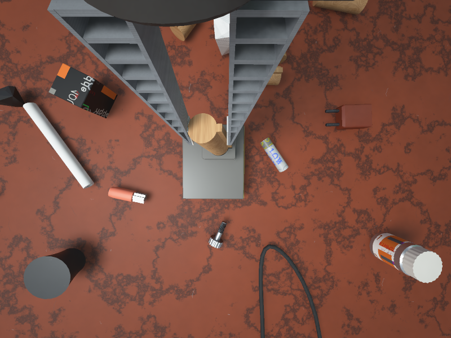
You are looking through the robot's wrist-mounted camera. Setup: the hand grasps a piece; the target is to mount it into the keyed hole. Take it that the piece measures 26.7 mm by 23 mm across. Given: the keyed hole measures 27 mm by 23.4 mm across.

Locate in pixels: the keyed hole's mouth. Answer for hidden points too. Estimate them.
[218, 145]
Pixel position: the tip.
[218, 145]
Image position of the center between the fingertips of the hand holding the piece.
[210, 138]
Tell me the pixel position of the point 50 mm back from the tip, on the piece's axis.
[207, 133]
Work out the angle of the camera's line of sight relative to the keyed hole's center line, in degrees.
6.5 deg
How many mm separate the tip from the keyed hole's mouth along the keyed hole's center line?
Can't tell exactly from nearly end-on: probably 0 to 16 mm. A side view would settle it.
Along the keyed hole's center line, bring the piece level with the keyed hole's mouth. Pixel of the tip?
[218, 145]
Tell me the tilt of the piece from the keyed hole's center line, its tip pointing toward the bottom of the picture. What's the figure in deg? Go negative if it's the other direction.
+5.3
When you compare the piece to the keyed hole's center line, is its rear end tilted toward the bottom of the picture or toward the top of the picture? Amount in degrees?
Up, 5.3 deg
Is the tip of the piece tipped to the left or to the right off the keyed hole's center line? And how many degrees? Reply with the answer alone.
Right, 8.3 deg
